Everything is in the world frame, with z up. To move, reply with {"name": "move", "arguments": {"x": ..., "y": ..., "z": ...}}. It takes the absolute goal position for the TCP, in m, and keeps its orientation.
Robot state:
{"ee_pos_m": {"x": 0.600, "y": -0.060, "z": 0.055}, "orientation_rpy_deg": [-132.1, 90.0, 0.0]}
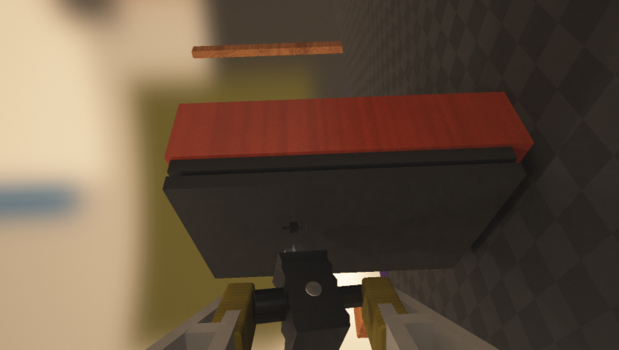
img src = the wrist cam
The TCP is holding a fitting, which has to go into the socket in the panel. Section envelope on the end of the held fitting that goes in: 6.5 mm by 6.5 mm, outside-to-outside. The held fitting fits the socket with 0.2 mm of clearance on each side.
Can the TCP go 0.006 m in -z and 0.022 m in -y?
{"name": "move", "arguments": {"x": 0.600, "y": -0.082, "z": 0.049}}
